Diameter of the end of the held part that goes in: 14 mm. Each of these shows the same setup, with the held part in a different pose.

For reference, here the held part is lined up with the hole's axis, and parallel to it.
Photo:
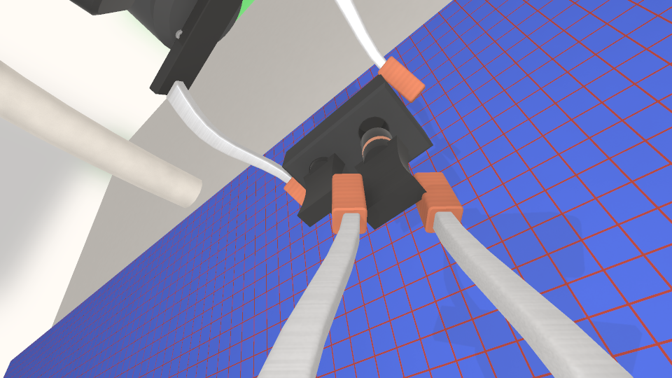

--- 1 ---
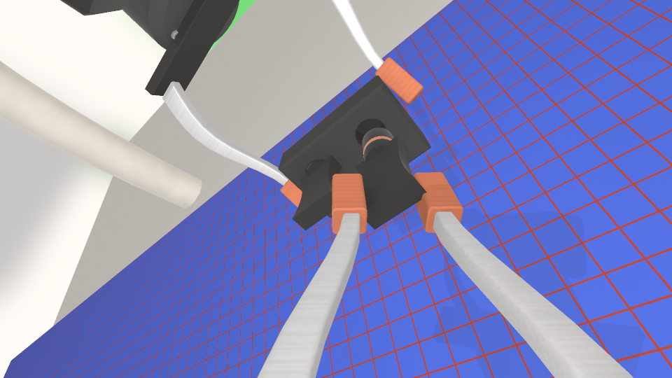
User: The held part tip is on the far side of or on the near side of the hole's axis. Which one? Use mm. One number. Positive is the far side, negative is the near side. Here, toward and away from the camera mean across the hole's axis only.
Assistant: +1
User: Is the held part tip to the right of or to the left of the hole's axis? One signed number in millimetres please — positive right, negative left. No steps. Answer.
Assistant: +2
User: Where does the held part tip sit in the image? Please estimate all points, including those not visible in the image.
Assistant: (377, 141)
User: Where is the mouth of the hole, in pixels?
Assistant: (371, 134)
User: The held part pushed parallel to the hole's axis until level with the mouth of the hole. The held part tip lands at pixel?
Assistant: (375, 134)

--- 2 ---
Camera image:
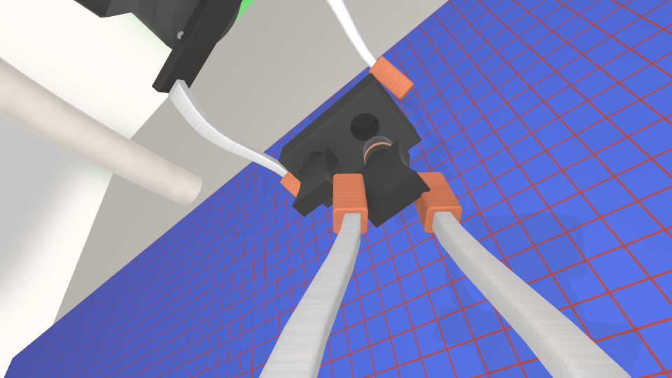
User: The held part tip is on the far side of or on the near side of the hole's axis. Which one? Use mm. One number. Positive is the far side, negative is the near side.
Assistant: +4
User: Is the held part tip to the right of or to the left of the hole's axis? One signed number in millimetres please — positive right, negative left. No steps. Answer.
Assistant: +4
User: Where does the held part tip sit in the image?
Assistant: (378, 149)
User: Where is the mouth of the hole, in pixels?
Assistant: (365, 127)
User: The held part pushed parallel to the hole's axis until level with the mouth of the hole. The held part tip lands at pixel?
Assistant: (373, 133)

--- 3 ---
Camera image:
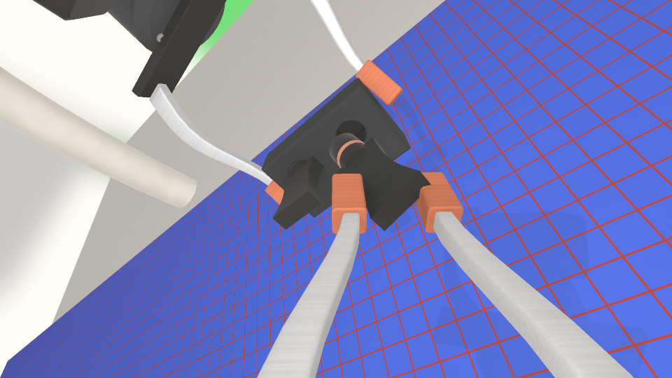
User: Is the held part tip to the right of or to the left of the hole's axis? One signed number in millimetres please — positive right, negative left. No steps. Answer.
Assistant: -4
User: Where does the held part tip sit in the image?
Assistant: (343, 147)
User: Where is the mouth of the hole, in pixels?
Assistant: (351, 135)
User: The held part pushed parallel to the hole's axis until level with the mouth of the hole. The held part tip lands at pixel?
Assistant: (342, 135)

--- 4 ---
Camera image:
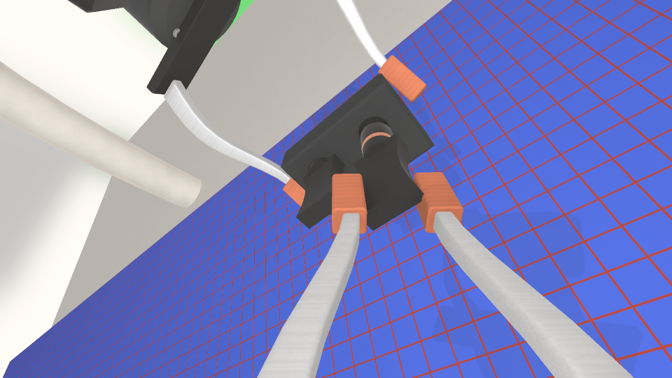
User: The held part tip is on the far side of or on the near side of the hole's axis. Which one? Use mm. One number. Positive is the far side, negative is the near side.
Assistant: -2
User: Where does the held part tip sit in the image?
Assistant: (376, 135)
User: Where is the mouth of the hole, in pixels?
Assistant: (374, 132)
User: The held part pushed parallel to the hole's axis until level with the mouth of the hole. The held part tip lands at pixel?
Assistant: (374, 128)

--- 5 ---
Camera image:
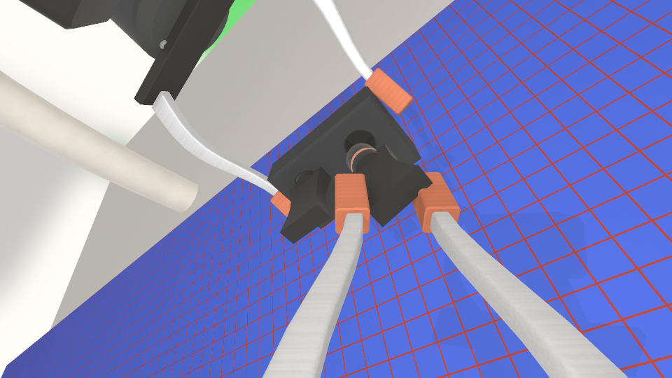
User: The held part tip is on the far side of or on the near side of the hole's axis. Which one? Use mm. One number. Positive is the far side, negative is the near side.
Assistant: +3
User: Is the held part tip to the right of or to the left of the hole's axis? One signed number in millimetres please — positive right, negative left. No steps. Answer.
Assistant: -1
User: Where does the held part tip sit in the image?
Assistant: (360, 157)
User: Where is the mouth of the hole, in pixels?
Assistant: (360, 145)
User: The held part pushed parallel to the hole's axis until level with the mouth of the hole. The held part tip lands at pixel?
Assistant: (359, 152)

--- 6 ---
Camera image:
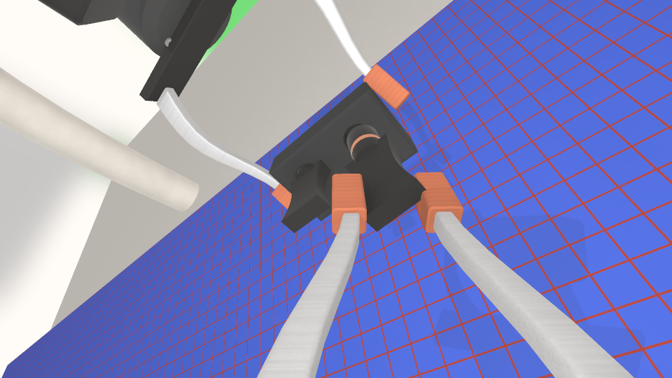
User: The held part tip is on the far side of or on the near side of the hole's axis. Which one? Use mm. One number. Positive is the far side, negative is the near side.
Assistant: -5
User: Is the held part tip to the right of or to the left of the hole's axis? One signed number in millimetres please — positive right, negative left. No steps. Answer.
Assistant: +1
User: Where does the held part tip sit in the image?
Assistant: (361, 138)
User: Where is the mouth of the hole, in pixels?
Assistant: (359, 138)
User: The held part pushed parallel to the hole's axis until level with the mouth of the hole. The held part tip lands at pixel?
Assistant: (360, 129)

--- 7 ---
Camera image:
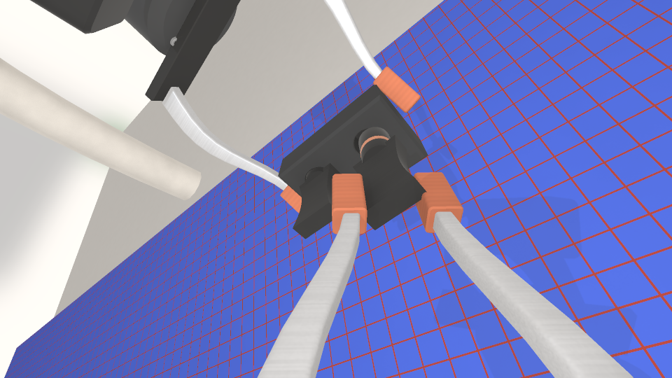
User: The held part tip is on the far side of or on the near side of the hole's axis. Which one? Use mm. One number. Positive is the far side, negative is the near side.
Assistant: -5
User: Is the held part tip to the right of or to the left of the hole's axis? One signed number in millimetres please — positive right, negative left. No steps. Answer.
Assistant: +2
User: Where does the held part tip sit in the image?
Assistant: (373, 140)
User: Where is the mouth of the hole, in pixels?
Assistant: (369, 143)
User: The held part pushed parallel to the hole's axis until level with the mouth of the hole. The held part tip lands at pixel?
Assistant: (372, 132)
